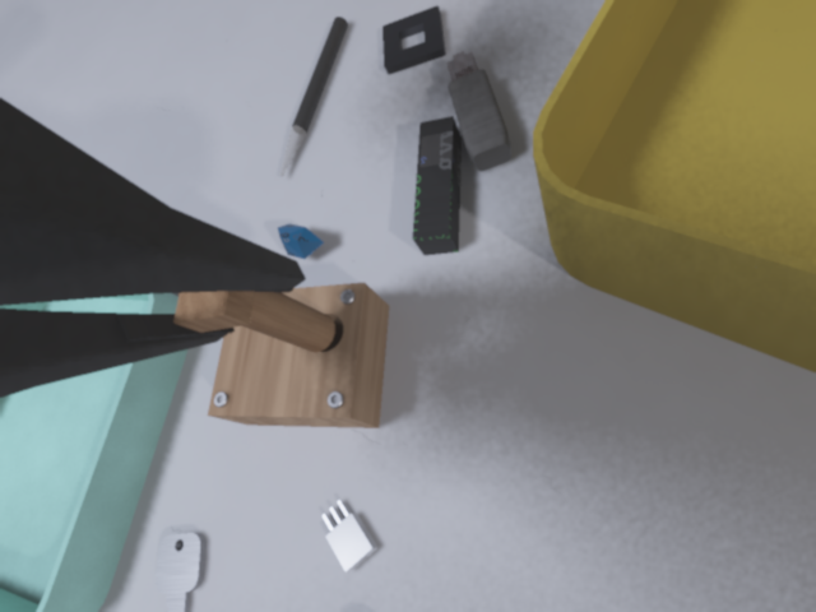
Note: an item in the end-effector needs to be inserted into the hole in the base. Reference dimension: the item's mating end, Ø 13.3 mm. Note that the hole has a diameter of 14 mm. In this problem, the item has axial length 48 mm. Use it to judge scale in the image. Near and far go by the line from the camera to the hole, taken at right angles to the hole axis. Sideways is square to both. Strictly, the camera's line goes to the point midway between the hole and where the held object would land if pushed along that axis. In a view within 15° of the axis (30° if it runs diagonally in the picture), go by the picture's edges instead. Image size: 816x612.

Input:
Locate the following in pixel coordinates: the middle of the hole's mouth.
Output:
(325, 332)
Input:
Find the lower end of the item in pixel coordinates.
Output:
(320, 333)
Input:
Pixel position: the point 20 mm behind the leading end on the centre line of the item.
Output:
(278, 315)
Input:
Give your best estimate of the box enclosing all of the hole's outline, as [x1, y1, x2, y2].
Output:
[307, 313, 343, 352]
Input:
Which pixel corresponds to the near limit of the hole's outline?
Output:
(339, 341)
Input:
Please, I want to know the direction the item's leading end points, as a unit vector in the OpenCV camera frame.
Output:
[0.50, 0.32, 0.81]
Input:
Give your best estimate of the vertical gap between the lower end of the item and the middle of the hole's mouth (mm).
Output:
3.8
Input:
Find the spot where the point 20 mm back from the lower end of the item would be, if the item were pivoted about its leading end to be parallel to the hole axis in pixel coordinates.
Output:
(287, 313)
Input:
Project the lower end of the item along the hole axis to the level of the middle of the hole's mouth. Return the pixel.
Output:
(325, 336)
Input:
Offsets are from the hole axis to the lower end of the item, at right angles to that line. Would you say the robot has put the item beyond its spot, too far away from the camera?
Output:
No
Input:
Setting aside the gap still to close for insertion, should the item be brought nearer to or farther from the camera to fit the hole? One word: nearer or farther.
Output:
farther
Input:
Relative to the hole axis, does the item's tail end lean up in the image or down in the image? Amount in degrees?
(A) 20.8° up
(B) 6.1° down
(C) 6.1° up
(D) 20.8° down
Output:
B
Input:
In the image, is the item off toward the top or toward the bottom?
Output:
Bottom
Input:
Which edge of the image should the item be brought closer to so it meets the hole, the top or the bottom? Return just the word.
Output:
top
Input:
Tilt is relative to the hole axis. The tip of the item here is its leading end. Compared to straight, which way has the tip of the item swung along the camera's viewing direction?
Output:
Toward the camera
